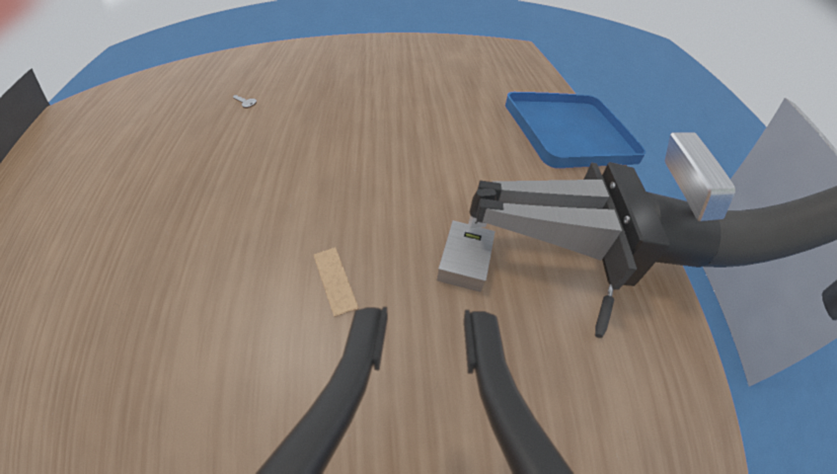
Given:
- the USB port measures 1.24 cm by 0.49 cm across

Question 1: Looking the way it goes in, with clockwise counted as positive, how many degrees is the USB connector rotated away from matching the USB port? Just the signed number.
-27
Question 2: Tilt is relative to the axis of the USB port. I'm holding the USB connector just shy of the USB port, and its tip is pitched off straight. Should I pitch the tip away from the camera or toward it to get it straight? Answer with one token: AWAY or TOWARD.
AWAY
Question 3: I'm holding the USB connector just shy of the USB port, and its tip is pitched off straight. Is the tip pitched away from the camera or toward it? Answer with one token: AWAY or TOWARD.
TOWARD
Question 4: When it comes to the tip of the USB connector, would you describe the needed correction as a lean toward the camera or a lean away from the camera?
Away
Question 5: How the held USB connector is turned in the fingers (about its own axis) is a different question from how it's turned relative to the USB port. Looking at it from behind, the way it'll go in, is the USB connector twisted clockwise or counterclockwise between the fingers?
counterclockwise
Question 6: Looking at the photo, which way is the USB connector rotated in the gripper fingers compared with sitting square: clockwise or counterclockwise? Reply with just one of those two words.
counterclockwise
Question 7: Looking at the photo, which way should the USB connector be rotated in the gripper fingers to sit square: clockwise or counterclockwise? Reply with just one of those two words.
clockwise
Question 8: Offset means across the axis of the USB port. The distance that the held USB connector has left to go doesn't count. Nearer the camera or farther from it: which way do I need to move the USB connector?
Nearer the camera.
